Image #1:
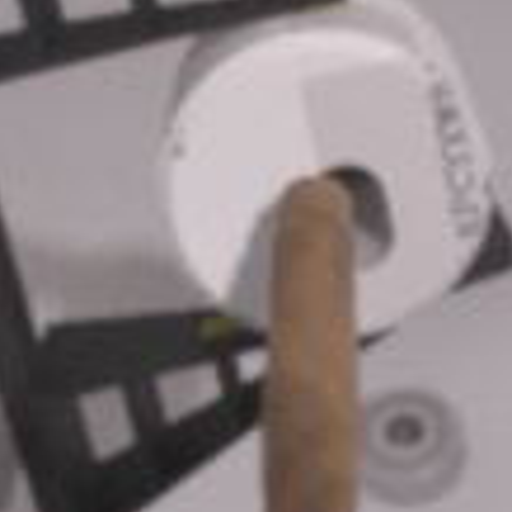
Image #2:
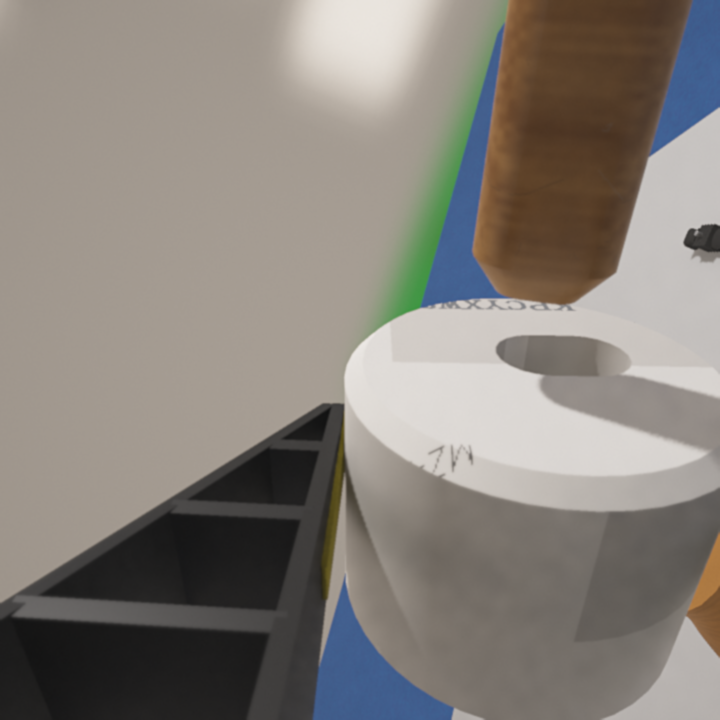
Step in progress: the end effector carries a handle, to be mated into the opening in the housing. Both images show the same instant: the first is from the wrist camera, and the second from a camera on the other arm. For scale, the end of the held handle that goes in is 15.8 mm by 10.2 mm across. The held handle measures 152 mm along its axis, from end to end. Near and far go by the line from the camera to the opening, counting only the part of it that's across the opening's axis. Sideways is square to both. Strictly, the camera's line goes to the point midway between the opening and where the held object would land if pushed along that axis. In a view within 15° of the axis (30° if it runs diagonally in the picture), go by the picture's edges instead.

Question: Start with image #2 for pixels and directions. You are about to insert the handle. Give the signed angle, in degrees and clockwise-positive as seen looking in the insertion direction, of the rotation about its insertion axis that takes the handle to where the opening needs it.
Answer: -13°

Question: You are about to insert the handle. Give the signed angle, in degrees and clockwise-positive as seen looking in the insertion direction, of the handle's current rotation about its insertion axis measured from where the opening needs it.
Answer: +13°

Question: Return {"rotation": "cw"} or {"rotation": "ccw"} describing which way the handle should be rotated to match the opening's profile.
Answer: {"rotation": "ccw"}

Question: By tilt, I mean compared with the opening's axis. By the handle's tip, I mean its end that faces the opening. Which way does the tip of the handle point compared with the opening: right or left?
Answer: Left

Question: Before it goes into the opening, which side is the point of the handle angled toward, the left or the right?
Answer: It's angled toward the left.

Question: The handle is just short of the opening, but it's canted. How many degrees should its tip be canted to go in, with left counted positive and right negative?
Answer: -2°

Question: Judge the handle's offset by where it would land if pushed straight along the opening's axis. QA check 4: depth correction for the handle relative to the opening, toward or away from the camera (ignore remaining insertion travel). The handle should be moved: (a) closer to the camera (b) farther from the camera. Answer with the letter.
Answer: b

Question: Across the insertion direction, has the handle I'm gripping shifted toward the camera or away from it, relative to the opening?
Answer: It has shifted toward the camera.

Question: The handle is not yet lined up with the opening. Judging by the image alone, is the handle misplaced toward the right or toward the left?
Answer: Toward the left

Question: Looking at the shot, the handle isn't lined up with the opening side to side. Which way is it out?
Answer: Left

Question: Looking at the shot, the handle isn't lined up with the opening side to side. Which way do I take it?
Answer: Right
